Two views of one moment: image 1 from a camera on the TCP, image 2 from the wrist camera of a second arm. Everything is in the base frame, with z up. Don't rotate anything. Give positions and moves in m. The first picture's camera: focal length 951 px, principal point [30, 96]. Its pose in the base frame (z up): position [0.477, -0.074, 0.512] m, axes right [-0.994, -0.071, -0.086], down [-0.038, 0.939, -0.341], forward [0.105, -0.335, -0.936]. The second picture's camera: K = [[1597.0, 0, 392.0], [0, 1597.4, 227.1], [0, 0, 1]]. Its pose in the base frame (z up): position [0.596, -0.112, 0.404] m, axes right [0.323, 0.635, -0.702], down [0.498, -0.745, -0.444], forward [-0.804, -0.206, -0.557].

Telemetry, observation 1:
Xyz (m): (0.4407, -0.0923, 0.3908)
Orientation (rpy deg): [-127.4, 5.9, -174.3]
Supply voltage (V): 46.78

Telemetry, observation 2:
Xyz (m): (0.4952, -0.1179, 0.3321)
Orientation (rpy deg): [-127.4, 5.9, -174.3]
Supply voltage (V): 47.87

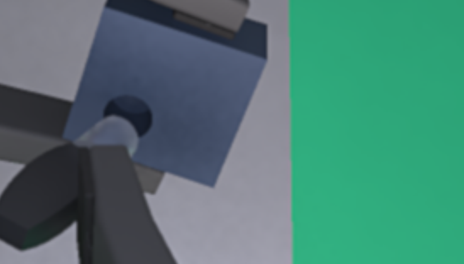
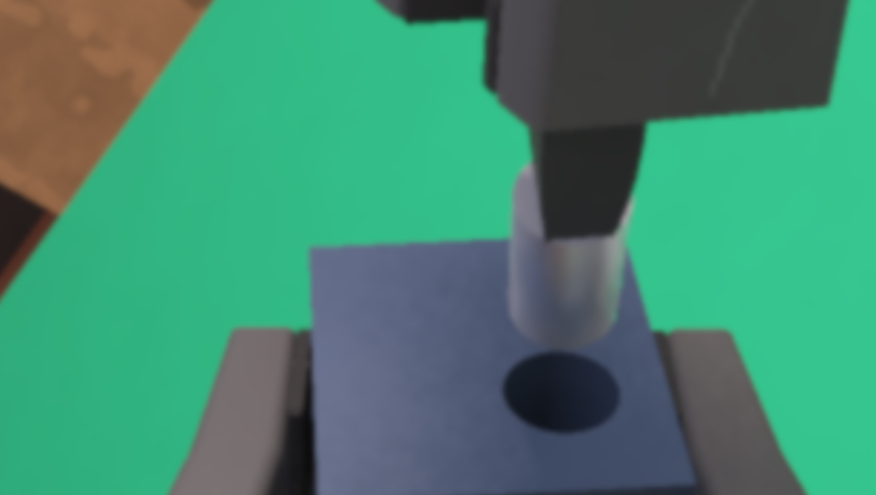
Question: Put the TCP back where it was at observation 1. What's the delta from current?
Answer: (-0.0545, 0.0256, 0.0587)
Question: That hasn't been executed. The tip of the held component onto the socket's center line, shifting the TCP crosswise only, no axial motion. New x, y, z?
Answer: (0.4943, -0.1170, 0.3314)
